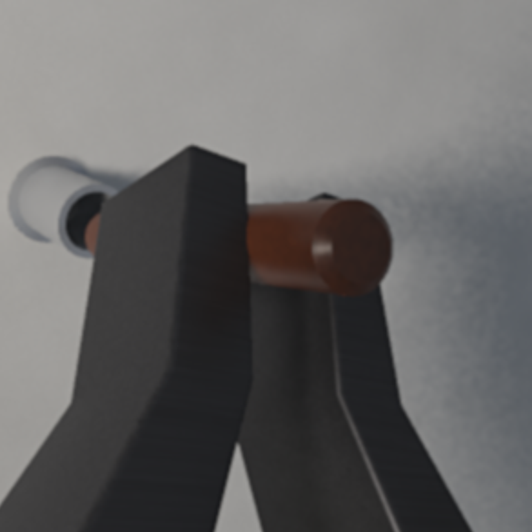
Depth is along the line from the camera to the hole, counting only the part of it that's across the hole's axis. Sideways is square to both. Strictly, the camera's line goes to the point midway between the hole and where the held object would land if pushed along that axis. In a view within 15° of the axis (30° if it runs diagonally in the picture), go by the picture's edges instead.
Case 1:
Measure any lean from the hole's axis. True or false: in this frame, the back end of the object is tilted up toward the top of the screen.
True
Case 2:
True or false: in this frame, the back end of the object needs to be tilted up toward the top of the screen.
False
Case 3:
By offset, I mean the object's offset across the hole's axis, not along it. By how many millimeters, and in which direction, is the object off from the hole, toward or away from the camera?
3.1 mm toward the camera
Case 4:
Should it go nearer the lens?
No
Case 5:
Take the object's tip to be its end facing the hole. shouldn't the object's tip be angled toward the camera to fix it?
yes
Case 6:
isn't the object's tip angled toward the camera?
no
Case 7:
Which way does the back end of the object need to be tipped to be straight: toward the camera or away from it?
The back end needs to be tipped away from the camera.
